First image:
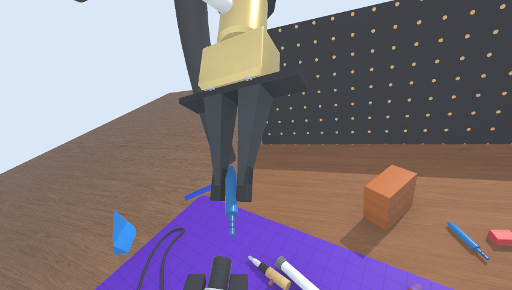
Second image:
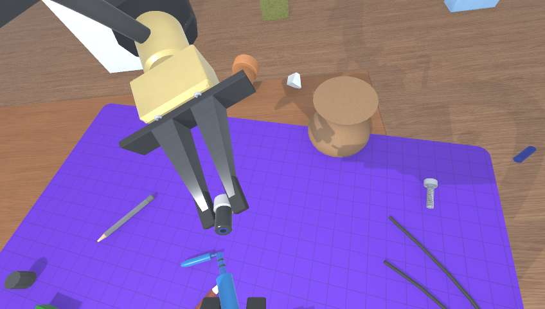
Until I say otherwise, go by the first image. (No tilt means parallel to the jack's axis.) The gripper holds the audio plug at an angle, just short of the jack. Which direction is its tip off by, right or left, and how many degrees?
Right, 10 degrees

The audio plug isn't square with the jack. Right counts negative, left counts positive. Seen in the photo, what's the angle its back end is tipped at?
10°

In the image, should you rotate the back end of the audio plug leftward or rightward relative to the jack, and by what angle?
Rightward, 10°

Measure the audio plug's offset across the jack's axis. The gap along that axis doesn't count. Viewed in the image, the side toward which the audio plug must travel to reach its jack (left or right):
Left

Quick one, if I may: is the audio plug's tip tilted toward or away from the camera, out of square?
Toward

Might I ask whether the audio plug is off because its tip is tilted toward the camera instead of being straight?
Yes

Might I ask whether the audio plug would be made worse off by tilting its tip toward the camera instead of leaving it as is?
Yes
